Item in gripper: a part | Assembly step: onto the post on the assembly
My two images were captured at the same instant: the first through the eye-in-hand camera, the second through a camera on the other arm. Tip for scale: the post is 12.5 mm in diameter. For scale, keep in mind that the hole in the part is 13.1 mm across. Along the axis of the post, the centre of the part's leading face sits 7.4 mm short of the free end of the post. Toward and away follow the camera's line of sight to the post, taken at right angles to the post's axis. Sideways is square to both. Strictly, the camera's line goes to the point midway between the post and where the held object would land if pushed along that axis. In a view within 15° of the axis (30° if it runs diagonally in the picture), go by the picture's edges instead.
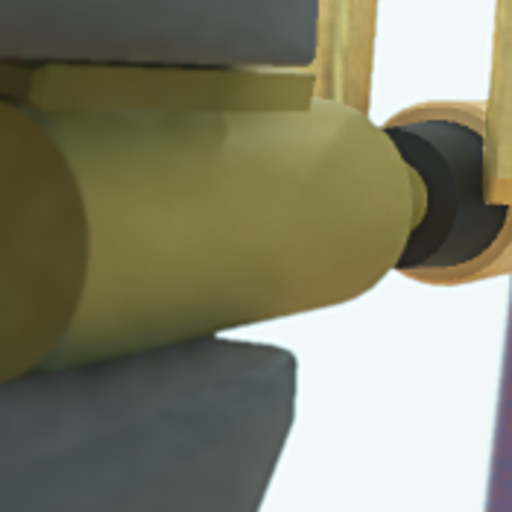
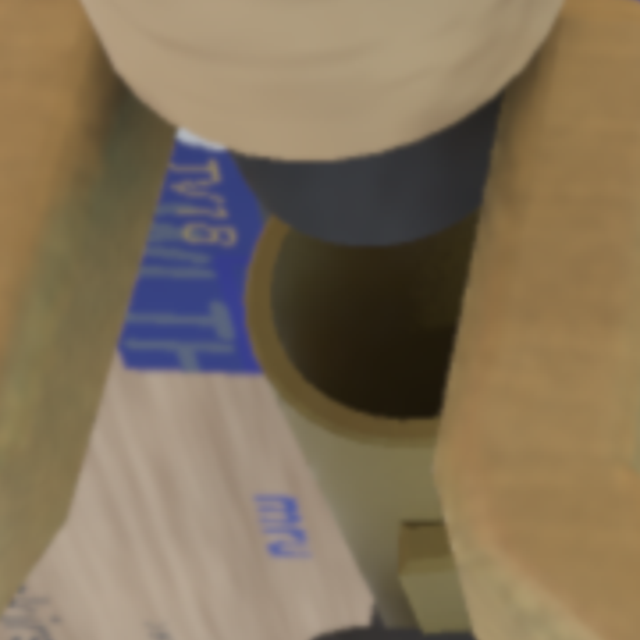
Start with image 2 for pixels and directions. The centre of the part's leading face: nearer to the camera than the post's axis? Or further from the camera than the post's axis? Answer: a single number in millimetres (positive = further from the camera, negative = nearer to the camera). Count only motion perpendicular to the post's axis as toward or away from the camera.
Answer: 0
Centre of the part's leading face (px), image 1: (314, 202)
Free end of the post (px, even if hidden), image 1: (354, 202)
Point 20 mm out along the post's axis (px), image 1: (242, 214)
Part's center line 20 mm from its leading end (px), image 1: (193, 215)
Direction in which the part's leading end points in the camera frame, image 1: [0.46, 0.04, 0.89]
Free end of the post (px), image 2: (409, 197)
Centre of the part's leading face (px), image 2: (426, 277)
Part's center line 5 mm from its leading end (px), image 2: (440, 321)
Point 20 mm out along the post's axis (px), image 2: (462, 378)
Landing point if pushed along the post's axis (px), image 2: (404, 203)
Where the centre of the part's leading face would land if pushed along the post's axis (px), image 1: (352, 198)

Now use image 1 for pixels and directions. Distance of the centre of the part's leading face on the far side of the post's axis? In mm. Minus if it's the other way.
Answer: 0
